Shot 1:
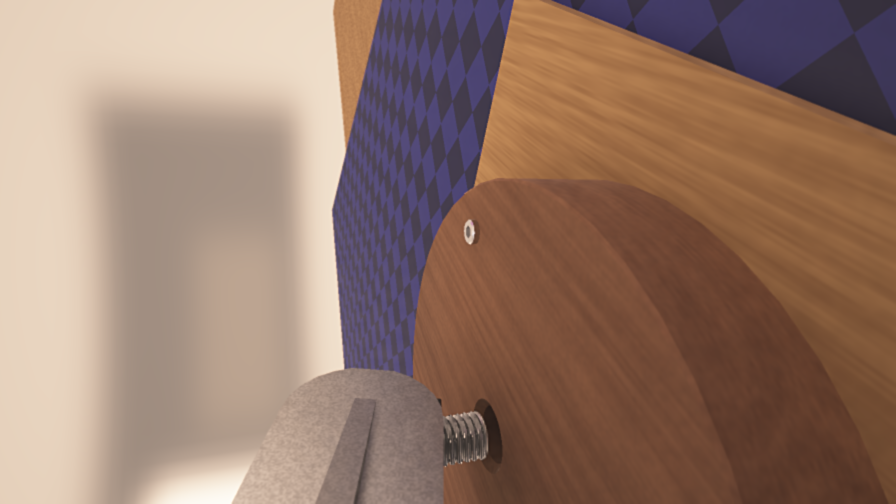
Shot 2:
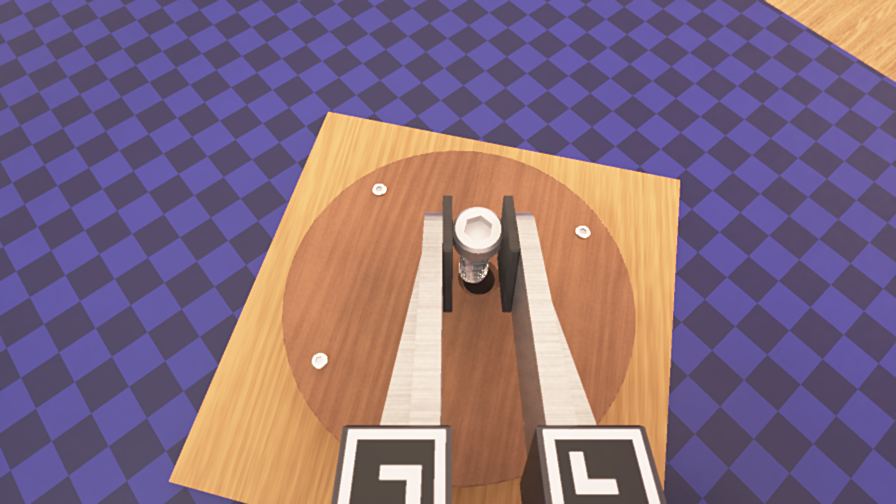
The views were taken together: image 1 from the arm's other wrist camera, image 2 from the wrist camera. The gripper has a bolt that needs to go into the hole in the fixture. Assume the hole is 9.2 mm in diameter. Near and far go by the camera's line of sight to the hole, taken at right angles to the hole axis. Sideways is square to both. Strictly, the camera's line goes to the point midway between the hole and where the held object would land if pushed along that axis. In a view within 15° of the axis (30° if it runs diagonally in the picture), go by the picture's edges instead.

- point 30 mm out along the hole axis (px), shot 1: (297, 467)
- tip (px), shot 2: (473, 270)
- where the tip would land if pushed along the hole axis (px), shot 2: (473, 270)
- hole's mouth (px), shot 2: (479, 277)
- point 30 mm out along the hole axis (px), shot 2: (486, 228)
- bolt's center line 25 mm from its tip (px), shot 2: (478, 230)
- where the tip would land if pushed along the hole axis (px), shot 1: (480, 434)
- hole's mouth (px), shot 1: (486, 435)
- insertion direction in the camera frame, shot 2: [0.00, 0.42, 0.91]
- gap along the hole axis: 0.2 mm
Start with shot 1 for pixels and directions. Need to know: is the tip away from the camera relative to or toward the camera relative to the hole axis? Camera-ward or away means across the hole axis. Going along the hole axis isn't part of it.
away
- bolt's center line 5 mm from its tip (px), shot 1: (452, 439)
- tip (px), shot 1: (480, 434)
